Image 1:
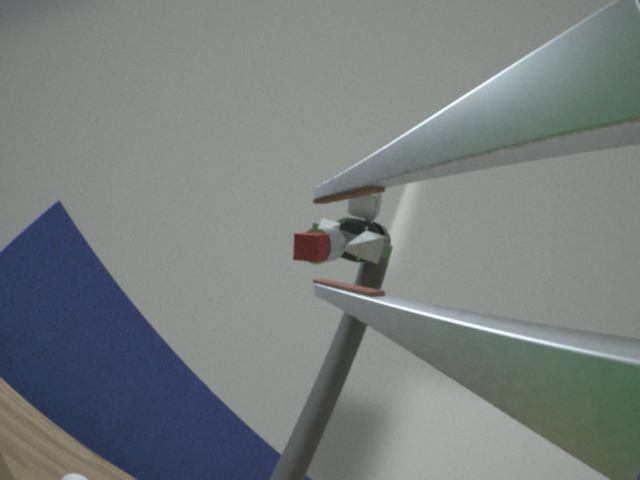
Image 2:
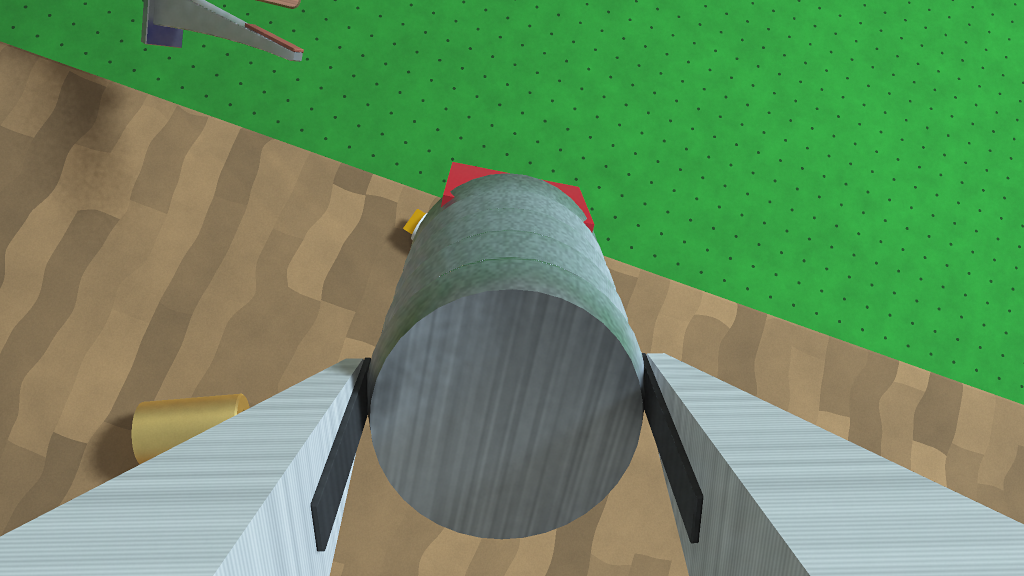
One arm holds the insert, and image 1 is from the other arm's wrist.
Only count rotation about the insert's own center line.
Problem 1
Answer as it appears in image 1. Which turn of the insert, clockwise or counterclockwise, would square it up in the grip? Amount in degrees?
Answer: clockwise, 12°
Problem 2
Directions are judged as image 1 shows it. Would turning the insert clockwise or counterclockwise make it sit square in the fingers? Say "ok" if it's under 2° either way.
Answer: clockwise
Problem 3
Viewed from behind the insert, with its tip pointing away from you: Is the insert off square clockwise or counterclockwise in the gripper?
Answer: clockwise
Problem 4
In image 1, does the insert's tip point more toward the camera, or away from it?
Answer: toward
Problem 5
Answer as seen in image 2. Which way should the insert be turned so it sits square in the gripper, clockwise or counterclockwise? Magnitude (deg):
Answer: counterclockwise, 12°
